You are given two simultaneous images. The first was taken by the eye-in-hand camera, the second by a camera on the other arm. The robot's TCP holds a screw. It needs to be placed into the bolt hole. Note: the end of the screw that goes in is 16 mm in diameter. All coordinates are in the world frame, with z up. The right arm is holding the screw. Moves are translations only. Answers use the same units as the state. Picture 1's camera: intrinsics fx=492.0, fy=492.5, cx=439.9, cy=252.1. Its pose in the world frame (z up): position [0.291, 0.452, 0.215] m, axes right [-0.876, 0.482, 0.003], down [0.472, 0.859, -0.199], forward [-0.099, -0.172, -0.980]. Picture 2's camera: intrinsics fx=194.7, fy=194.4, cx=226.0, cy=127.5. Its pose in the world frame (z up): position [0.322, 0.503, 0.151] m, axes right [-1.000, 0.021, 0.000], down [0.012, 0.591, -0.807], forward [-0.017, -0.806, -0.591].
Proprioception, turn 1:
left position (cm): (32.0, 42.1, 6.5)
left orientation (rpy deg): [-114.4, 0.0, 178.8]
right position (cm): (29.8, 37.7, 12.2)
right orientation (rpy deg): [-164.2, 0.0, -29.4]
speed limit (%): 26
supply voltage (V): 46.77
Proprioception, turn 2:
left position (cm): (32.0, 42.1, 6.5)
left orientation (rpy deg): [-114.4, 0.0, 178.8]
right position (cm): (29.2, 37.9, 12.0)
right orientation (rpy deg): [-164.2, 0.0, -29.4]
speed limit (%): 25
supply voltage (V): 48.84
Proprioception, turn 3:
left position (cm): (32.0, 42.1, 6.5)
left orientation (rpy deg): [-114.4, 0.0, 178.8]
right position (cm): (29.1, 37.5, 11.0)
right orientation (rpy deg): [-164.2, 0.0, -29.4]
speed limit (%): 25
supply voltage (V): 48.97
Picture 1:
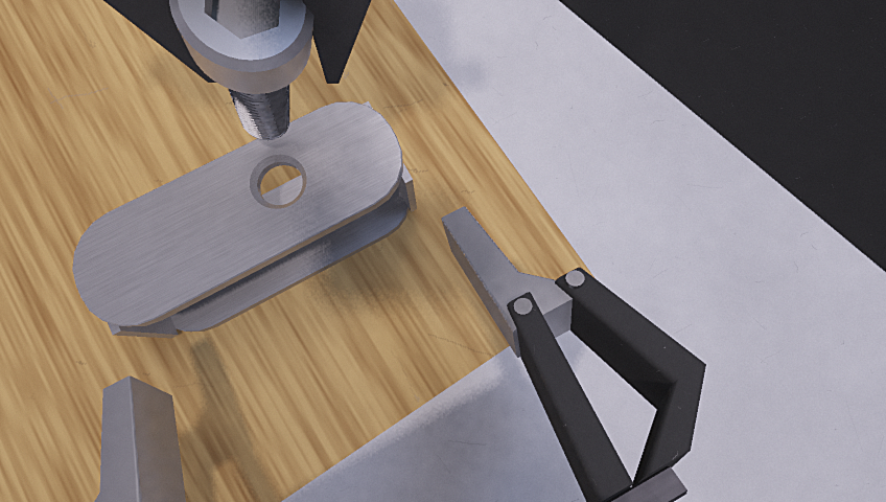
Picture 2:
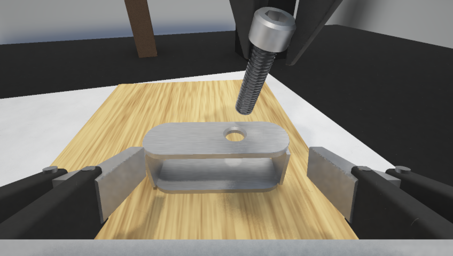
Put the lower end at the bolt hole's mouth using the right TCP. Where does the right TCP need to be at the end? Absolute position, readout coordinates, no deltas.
(29.9, 38.9, 9.4)
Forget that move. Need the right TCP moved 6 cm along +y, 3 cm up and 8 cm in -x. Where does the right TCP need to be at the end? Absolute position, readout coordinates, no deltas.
(21.1, 43.5, 14.0)
